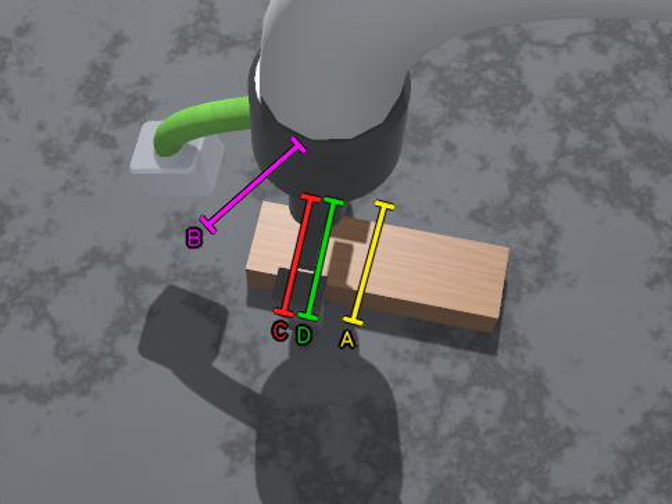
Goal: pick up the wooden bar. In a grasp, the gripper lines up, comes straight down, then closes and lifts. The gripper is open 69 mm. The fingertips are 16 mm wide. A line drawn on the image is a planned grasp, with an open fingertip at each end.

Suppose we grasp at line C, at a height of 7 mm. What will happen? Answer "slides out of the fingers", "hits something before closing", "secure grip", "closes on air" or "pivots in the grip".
secure grip
